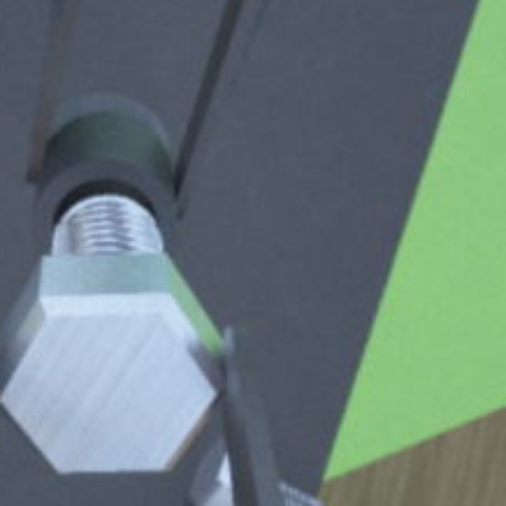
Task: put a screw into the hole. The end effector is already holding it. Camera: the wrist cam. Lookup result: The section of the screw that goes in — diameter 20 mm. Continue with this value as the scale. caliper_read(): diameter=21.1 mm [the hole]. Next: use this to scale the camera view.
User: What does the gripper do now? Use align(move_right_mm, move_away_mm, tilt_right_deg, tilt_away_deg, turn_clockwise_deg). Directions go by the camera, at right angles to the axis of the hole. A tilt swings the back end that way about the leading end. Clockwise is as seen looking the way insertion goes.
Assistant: align(-0.5, 4.2, 0, 0, 0)
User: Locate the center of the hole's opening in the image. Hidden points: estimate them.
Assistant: (105, 228)
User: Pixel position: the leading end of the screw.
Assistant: (107, 243)
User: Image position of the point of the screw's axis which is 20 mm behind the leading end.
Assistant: (107, 296)
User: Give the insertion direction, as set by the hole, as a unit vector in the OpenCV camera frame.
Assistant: [-0.01, -0.56, 0.83]
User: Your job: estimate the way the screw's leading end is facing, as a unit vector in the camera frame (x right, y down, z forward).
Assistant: [-0.01, -0.56, 0.83]
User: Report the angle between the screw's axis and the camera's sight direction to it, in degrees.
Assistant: 26
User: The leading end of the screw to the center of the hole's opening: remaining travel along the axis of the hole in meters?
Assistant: 0.0149 m
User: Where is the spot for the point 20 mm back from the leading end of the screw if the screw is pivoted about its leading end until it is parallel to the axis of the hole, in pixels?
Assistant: (107, 296)
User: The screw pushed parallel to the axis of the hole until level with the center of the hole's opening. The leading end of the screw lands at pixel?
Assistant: (107, 208)
